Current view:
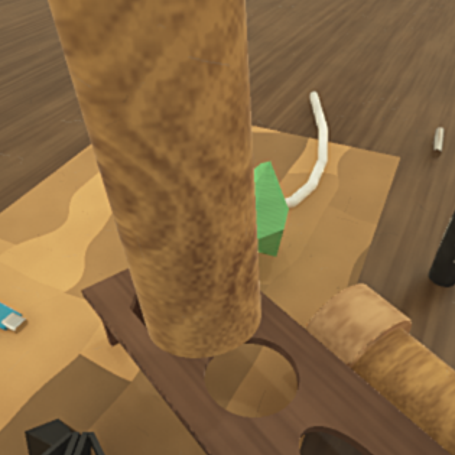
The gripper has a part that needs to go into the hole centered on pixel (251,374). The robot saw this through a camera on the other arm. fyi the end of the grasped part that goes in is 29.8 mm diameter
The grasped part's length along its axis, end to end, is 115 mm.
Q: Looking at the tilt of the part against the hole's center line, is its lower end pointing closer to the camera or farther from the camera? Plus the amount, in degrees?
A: 9° closer
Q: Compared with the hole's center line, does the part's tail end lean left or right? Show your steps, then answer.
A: Lower end at x=203, y=317
50 mm back along its center line: x=166, y=103
If it were straight, that would be at x=199, y=118
The difference has a component of 38.6 px left
At about 5.76 px/mm, that's 38.6 / 5.76 = 6.7 mm
Its tail end leans asin(6.7 / 50) = 8° that way, so its lower end points right
Answer: Left
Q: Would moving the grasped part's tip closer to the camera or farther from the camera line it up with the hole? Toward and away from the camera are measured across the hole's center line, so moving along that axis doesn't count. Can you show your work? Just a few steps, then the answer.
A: Lower end at x=203, y=317, hole at x=251, y=374
Gap along the axis ≈ 29.9 mm
Pushed straight in, it lands at x=205, y=379
Its miss has a component of 7.7 px closer to the camera
Scale that way ≈ 2.63 px/mm
Offset = 7.7 / 2.63 = 2.9 mm
Answer: Farther
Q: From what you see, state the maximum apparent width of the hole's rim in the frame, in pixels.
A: 96
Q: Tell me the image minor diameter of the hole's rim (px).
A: 79
